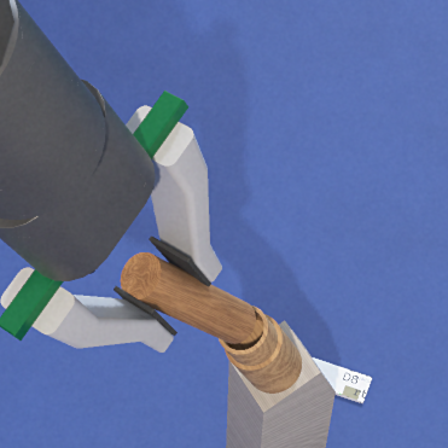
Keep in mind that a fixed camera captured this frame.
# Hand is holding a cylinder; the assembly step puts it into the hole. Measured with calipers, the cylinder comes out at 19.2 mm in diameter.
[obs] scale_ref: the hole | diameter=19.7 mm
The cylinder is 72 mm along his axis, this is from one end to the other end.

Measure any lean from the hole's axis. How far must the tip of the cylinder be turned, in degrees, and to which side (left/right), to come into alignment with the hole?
14 degrees, left
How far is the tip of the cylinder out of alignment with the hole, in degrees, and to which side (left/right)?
14 degrees, right
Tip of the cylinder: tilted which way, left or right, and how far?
14° to the right
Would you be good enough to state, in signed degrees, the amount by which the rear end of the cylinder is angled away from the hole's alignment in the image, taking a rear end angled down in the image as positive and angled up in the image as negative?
+3°
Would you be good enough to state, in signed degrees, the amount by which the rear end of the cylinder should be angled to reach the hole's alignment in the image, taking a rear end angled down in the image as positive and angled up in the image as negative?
-3°
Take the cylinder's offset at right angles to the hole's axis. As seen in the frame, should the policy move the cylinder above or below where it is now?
Below
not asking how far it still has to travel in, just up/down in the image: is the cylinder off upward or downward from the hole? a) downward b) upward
b
